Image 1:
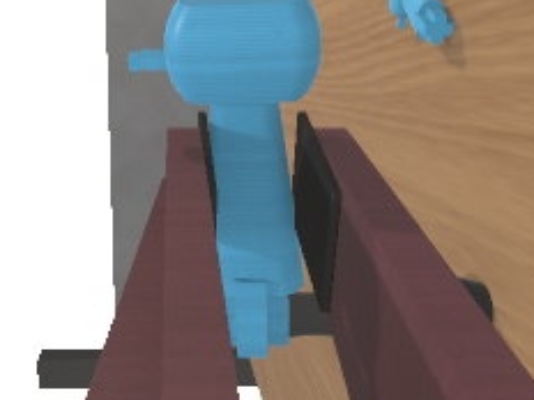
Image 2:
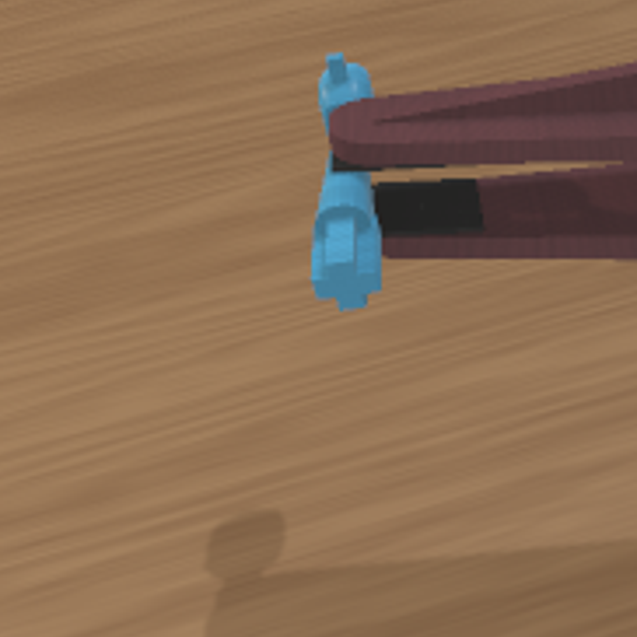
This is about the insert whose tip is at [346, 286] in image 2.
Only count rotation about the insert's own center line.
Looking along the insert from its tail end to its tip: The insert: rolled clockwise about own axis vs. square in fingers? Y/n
yes
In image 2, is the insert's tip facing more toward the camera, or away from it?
toward
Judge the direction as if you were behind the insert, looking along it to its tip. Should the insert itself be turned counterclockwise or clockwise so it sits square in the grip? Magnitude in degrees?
8° counterclockwise
